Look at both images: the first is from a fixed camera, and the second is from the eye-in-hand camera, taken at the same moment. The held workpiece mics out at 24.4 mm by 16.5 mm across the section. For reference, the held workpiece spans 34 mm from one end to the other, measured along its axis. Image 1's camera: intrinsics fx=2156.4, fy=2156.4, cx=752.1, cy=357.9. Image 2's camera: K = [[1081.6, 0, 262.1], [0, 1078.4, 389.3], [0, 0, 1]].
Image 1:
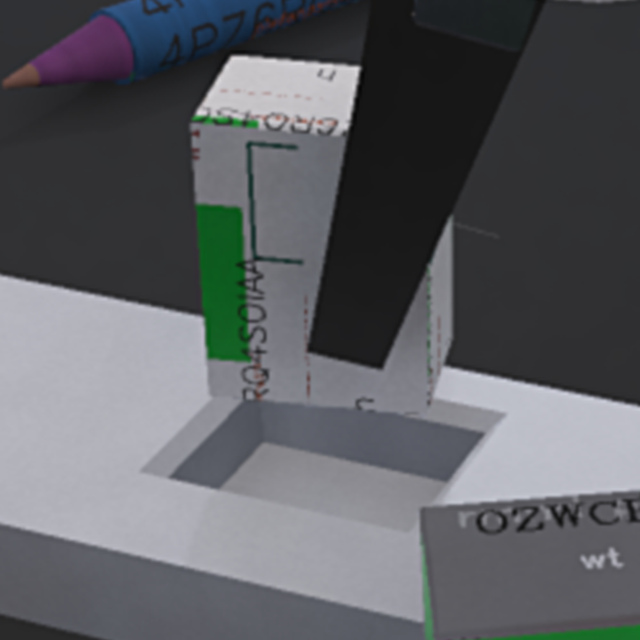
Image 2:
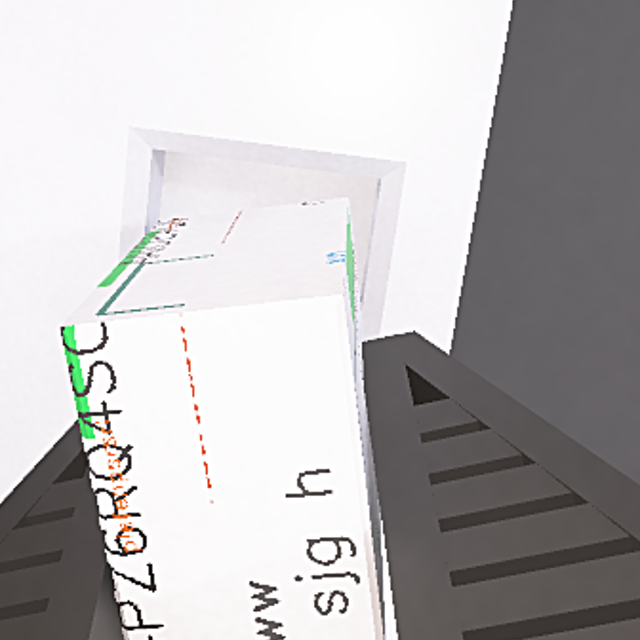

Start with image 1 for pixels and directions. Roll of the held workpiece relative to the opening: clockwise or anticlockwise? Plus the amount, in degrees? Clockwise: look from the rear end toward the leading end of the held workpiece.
anticlockwise, 14.6°
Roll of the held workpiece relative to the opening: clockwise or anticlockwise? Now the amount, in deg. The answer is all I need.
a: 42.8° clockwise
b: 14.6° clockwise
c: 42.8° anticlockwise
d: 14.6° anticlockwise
d
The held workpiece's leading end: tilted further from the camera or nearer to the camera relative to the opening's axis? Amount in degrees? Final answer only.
further, 0.9°
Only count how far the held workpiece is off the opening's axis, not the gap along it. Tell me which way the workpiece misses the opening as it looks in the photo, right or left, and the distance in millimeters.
Right, 1.2 millimeters
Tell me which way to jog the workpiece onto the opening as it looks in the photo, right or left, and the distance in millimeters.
Left, 1.2 millimeters
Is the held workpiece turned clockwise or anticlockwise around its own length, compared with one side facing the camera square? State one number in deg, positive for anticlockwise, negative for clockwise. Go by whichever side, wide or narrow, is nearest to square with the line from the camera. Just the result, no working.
-12.7
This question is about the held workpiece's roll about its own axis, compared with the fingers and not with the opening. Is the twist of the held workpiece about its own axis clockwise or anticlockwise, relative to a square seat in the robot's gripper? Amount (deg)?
clockwise, 6.6°
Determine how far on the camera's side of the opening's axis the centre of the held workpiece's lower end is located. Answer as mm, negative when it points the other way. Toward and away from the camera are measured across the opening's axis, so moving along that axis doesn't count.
-2.9
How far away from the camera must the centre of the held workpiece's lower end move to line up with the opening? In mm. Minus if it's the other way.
-2.9
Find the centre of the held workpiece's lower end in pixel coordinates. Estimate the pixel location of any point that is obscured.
(333, 369)
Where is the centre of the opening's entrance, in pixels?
(328, 441)
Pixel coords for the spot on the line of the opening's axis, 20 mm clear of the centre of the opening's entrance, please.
(317, 290)
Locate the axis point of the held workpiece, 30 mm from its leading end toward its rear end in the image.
(326, 133)
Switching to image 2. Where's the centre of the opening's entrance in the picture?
(246, 320)
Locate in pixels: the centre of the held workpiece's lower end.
(272, 341)
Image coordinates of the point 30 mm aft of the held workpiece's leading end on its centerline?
(237, 476)
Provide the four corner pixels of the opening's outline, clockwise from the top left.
(148, 150), (382, 181), (337, 476), (122, 446)
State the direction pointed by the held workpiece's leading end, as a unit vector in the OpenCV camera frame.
[0.08, -0.33, 0.94]
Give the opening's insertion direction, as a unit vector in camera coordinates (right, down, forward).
[0.08, -0.30, 0.95]
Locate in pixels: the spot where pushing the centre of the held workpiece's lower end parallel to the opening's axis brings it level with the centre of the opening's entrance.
(278, 320)
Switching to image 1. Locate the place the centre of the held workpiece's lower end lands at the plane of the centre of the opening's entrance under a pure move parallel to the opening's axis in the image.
(337, 427)
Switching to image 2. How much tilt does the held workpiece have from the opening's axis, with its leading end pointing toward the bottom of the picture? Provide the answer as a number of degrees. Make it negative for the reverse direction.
-2.0
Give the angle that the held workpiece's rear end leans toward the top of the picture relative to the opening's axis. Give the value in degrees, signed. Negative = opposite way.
-2.0
